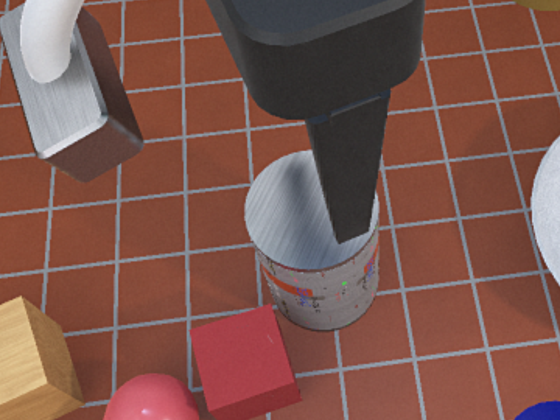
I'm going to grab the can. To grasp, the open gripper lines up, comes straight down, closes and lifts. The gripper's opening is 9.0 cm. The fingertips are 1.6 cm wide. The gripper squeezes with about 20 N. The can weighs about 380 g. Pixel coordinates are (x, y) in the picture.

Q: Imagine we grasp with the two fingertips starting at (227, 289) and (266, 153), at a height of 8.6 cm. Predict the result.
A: It slips out as the fingers close.
